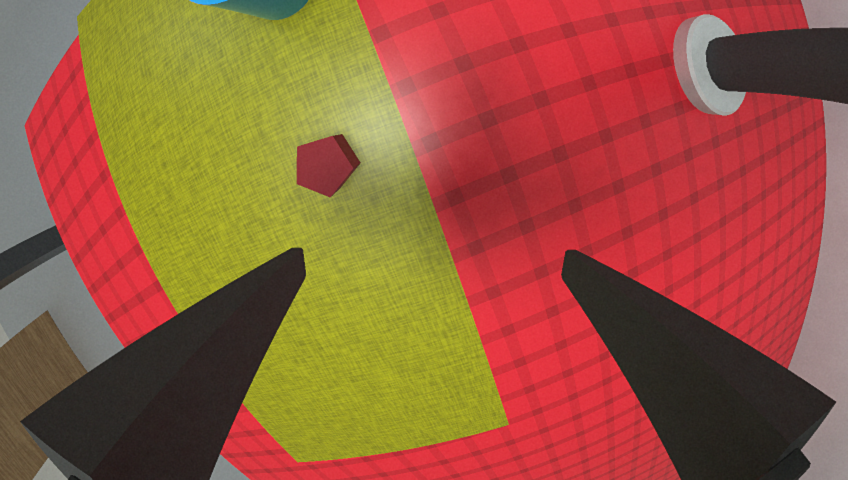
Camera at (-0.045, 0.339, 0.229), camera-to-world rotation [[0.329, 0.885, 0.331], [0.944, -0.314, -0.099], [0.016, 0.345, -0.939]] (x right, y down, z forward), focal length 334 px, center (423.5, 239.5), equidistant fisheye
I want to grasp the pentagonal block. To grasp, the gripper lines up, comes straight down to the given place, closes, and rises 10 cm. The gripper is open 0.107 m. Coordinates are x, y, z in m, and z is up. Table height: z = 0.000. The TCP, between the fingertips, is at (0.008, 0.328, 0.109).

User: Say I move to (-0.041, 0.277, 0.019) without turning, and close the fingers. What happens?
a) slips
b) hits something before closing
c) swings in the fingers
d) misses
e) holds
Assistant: e

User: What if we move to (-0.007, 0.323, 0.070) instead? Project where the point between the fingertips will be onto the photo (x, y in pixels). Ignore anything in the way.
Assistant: (413, 207)

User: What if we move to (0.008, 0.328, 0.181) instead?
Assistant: (453, 402)

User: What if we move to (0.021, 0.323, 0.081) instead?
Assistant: (431, 266)

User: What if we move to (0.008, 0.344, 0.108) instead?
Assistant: (474, 250)
